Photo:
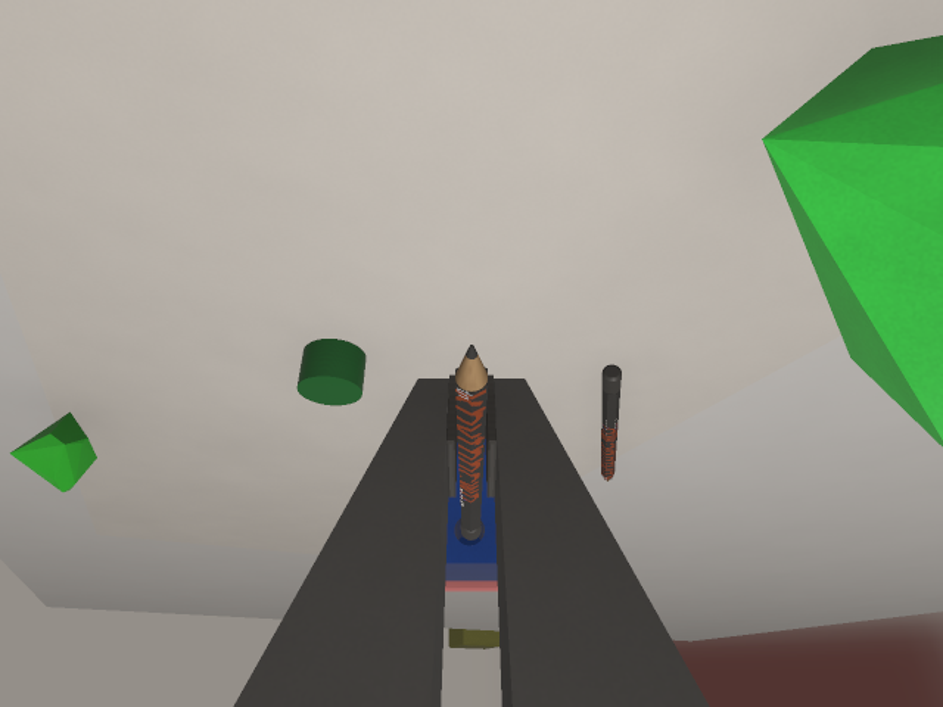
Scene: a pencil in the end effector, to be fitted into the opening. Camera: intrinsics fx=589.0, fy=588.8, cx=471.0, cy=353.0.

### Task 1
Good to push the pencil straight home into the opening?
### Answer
Yes. It's lined up and straight, so slide it straight in.
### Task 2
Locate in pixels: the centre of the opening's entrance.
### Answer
(469, 529)
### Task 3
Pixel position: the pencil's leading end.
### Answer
(470, 530)
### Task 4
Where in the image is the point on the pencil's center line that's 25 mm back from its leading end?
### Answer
(471, 511)
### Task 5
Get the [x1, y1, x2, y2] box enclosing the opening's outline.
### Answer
[454, 514, 484, 545]
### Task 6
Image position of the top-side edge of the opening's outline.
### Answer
(469, 514)
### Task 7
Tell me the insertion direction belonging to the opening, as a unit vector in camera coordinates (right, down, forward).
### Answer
[0.00, 0.51, 0.86]
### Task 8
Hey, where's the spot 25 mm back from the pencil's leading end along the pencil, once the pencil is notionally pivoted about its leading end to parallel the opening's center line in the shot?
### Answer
(470, 511)
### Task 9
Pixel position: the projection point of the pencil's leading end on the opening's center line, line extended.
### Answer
(469, 528)
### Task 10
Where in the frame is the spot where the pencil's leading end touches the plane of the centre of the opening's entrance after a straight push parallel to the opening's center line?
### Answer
(470, 532)
